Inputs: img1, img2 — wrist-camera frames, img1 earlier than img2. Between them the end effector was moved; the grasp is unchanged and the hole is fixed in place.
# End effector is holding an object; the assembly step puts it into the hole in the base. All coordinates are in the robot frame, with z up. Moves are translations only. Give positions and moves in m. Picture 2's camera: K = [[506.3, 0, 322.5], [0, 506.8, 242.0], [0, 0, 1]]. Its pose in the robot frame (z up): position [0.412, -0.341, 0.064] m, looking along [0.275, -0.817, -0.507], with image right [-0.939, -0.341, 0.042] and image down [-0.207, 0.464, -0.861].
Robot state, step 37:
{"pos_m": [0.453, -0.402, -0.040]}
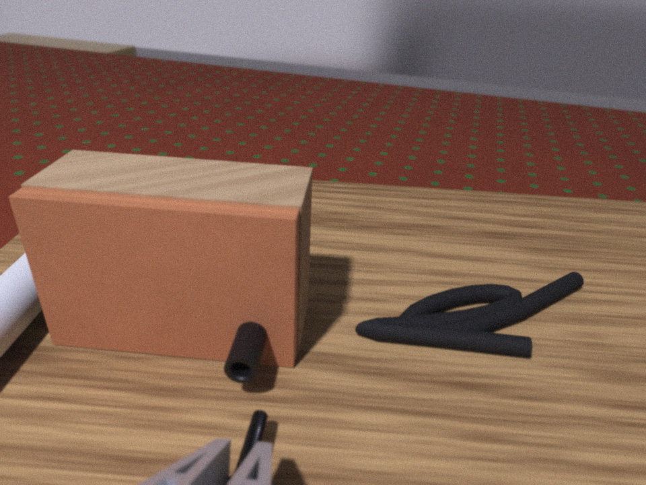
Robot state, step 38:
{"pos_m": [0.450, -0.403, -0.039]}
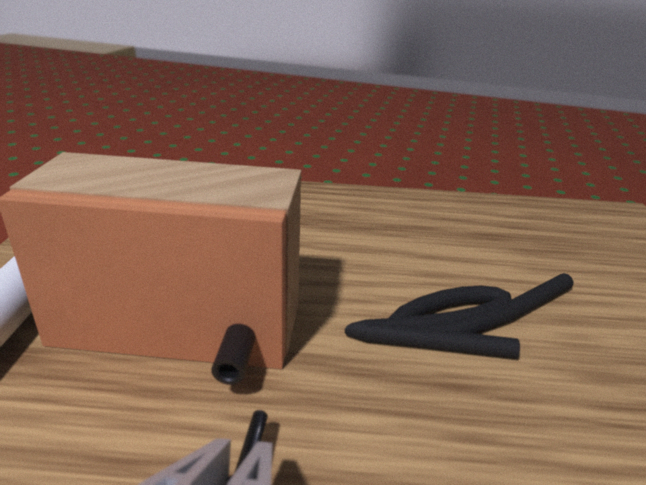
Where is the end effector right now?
[0.450, -0.403, -0.039]

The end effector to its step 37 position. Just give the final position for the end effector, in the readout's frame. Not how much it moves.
[0.453, -0.402, -0.040]
